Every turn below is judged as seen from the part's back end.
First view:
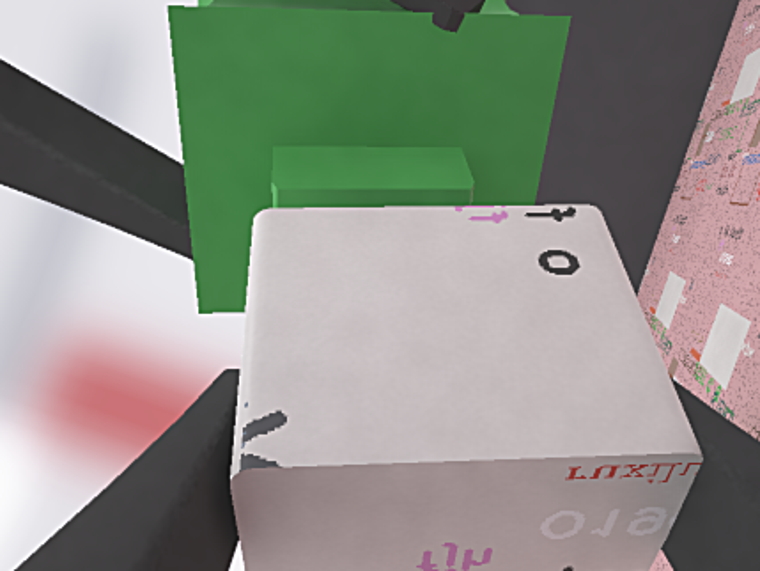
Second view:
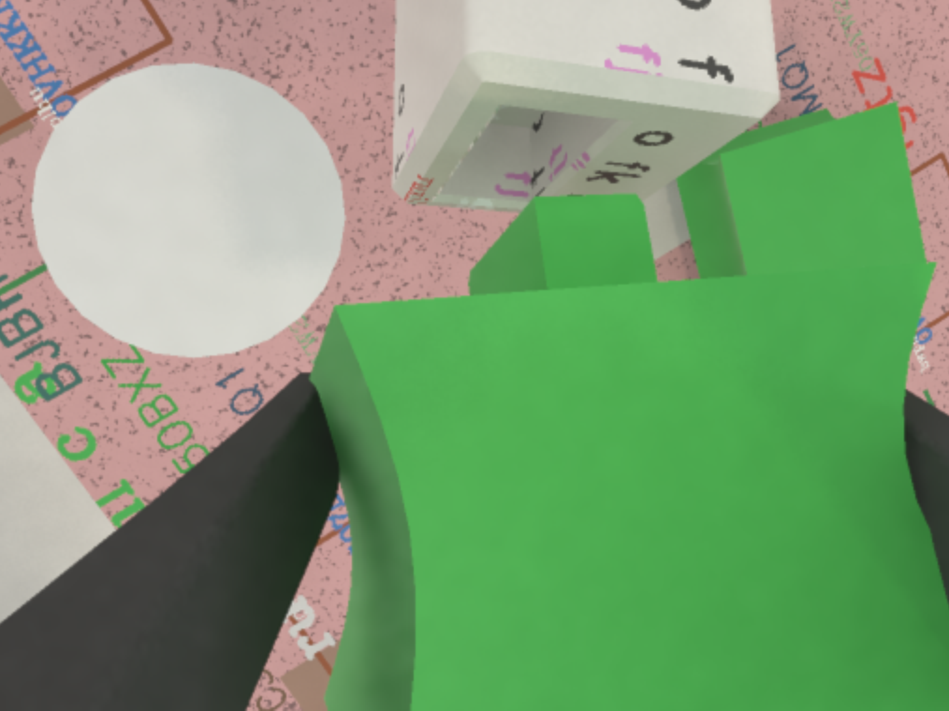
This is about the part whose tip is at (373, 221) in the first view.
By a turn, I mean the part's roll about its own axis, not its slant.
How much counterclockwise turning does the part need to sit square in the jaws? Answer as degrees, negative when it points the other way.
17
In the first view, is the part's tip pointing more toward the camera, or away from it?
Toward
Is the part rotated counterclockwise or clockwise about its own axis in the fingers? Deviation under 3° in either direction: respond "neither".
Clockwise
